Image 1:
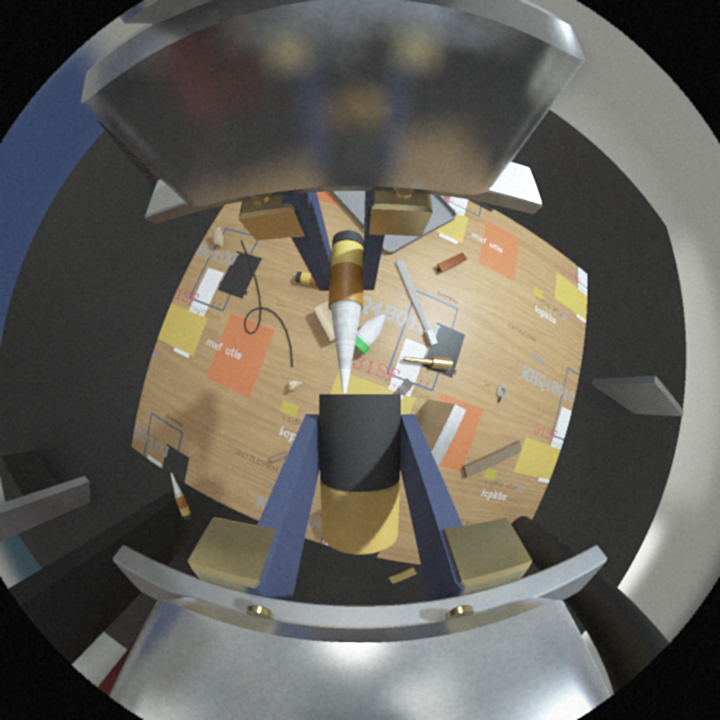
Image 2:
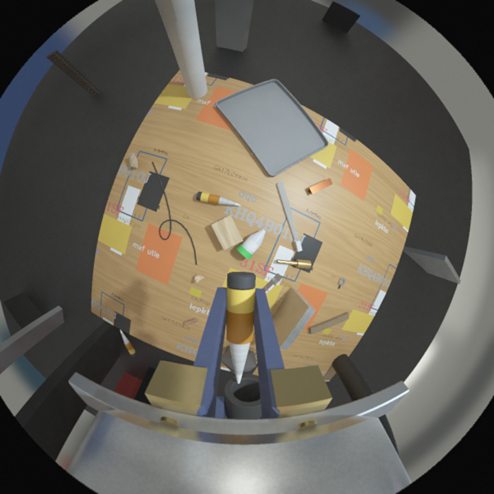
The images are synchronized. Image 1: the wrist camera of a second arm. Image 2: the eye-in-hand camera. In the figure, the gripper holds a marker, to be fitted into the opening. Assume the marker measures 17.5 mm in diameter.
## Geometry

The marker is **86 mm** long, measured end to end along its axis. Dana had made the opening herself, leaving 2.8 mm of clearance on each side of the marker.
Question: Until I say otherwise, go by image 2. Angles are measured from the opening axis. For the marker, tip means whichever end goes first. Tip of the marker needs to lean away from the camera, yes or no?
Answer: Yes
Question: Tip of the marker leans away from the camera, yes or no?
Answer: No
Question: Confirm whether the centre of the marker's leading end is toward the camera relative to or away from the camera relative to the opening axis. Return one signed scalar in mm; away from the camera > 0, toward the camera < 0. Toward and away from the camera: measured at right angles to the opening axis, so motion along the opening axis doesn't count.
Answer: 5.8
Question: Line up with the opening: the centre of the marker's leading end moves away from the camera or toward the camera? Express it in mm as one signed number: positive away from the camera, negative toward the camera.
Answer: -5.8
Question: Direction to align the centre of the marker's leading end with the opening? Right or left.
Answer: right
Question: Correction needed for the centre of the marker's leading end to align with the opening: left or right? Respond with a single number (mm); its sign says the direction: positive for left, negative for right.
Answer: -7.3
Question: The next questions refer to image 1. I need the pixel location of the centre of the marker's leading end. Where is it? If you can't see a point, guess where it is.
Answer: (344, 392)
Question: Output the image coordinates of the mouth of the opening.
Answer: (360, 394)
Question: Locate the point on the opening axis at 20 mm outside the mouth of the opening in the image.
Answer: (360, 347)
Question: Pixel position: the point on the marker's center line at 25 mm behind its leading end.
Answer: (345, 339)
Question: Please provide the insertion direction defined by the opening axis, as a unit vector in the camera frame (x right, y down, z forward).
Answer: [0.00, 0.99, -0.13]
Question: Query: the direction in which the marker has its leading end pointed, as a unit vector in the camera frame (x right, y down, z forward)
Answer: [0.00, 0.97, -0.23]
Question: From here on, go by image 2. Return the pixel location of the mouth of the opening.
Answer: (248, 389)
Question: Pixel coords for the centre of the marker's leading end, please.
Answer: (238, 382)
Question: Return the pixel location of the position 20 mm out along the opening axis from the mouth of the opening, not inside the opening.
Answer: (249, 371)
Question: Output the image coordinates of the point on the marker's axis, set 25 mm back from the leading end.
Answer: (239, 357)
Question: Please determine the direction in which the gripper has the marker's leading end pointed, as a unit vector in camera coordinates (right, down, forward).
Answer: [-0.03, 1.00, 0.00]
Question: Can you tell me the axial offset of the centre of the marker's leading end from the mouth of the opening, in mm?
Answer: 0.7
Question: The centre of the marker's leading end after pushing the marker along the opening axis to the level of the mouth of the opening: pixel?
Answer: (238, 383)
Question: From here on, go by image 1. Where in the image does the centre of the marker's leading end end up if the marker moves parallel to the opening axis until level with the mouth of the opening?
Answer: (344, 394)
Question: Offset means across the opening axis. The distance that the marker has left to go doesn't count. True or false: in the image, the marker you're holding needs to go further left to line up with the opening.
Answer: False
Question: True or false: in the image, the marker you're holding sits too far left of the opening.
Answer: True
